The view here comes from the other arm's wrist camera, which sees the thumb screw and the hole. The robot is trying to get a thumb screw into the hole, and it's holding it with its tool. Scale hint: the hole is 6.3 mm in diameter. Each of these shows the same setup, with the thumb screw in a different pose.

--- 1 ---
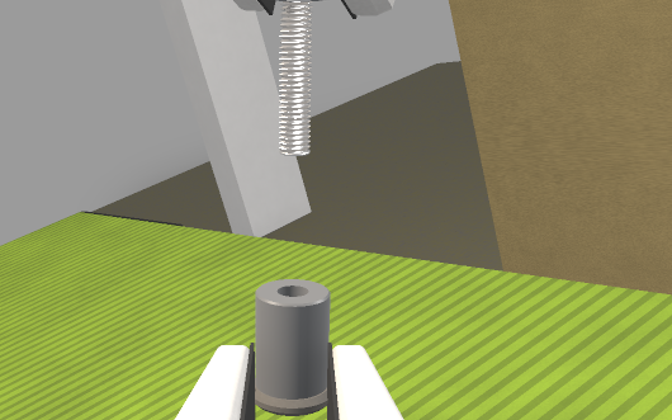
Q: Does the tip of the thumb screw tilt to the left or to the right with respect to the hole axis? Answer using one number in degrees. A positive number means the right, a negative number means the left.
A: 0.0
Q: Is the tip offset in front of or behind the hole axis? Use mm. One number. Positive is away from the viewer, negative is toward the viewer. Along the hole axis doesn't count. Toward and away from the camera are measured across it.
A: 0
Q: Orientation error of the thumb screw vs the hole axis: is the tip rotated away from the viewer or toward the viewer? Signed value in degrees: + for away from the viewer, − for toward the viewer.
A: 0.0
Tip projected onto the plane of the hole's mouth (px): (292, 291)
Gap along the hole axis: 28 mm

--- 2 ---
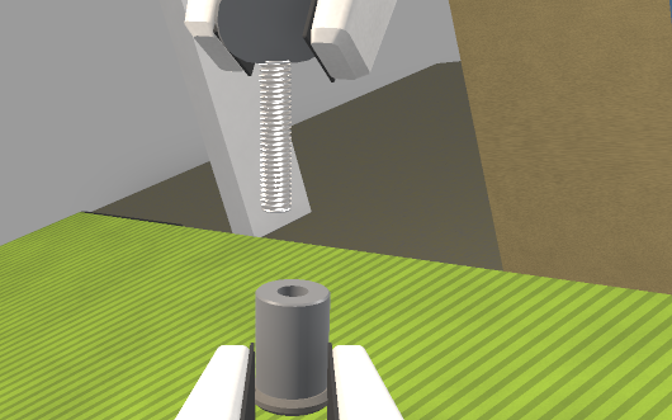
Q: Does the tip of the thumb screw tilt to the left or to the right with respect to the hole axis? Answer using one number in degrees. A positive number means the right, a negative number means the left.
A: 0.5
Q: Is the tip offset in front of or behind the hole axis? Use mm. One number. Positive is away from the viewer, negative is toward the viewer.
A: -2
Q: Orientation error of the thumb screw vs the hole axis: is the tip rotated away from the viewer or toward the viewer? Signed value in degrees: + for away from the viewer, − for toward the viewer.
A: -0.2
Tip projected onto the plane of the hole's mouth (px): (275, 294)
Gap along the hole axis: 17 mm

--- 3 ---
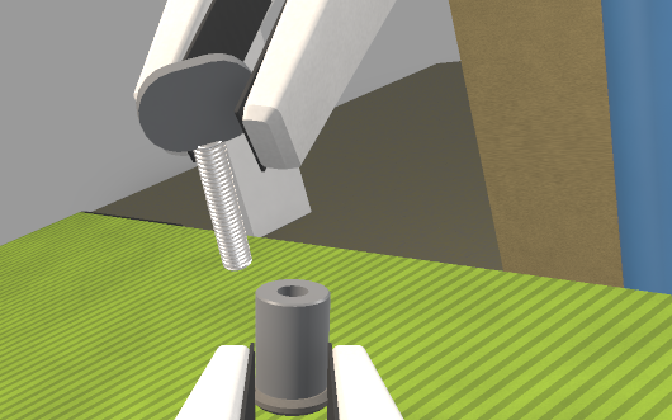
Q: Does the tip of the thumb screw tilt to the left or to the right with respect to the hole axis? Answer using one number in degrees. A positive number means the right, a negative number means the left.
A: 9.9
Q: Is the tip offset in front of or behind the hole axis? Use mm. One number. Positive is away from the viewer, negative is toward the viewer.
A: 0
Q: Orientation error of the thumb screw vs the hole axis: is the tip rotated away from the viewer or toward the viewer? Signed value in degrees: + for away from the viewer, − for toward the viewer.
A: 18.3
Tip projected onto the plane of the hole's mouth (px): (237, 291)
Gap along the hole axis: 6 mm
